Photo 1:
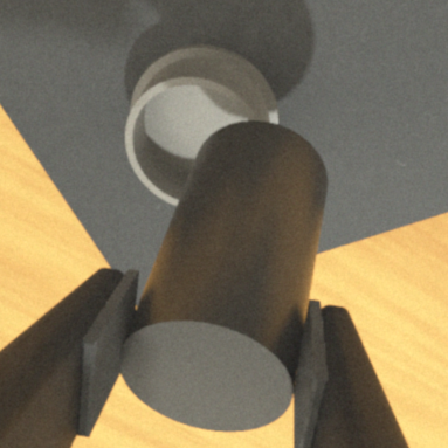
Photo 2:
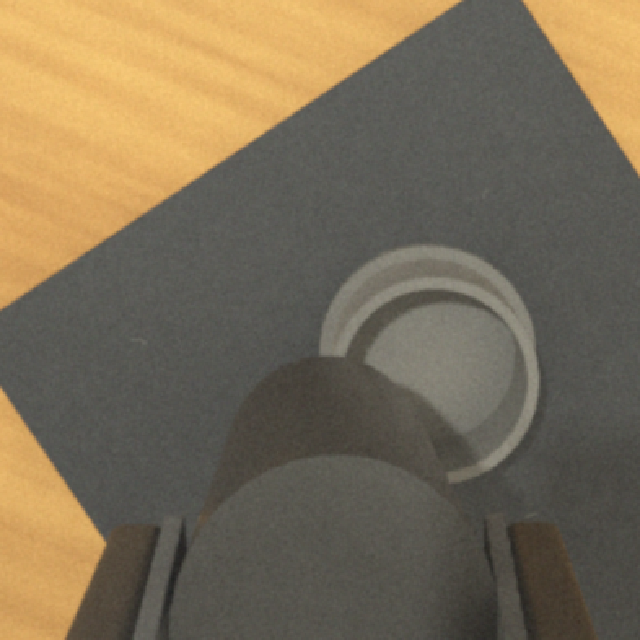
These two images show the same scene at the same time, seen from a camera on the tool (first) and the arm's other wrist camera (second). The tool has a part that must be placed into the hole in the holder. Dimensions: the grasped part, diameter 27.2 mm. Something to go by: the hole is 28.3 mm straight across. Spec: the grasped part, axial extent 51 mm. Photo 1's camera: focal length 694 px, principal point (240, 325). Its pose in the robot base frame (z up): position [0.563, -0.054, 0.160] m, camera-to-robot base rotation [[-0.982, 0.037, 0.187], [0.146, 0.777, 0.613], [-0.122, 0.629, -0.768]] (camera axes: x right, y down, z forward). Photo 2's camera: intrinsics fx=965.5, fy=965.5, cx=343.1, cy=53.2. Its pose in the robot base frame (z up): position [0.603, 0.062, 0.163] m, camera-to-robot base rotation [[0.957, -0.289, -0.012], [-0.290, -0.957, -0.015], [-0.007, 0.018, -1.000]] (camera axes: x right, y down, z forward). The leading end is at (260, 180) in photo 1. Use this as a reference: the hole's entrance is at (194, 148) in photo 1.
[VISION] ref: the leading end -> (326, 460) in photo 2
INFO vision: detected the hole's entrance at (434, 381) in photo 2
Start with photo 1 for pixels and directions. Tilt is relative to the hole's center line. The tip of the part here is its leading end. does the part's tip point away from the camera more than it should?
no

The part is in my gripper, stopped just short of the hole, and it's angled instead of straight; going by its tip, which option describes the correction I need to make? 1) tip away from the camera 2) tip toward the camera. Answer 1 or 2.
1

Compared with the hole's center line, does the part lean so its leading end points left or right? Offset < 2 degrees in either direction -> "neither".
neither

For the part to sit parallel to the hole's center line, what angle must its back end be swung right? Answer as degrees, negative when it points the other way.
1

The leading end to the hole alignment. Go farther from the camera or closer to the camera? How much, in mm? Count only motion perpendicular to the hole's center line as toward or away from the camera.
farther, 6.6 mm

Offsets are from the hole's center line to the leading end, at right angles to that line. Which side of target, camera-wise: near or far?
Near.
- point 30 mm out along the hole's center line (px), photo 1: (167, 216)
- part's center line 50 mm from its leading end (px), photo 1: (206, 376)
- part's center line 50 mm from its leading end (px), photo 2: (335, 623)
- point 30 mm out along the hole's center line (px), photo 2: (456, 470)
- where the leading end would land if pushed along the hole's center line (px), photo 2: (329, 409)
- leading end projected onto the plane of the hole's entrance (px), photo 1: (268, 143)

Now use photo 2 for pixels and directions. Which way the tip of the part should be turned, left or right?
It should be turned to the right.

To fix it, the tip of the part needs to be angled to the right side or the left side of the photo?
It needs to be angled to the right side.
